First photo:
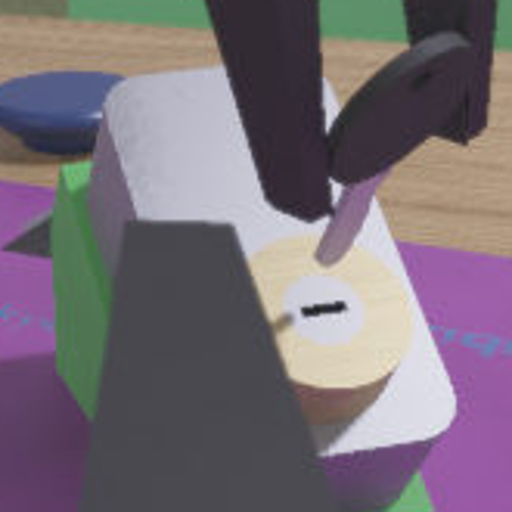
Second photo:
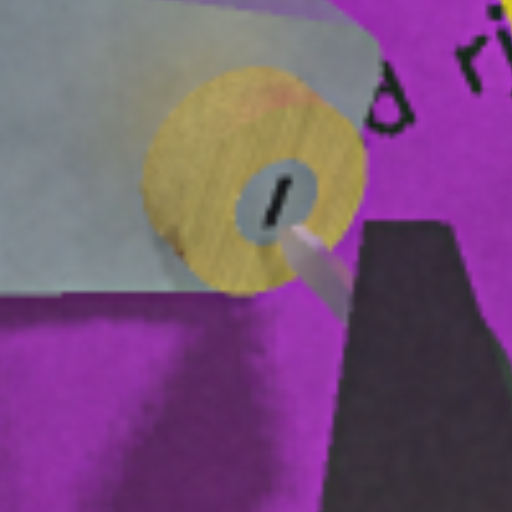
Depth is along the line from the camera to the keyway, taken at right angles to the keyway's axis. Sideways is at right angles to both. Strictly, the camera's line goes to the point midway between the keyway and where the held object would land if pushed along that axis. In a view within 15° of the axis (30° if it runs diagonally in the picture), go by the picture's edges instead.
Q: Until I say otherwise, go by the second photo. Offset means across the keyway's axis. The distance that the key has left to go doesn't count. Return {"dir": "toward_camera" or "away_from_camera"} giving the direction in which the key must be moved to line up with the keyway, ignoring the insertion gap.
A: {"dir": "away_from_camera"}
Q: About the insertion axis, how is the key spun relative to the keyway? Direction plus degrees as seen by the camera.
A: CCW 21°
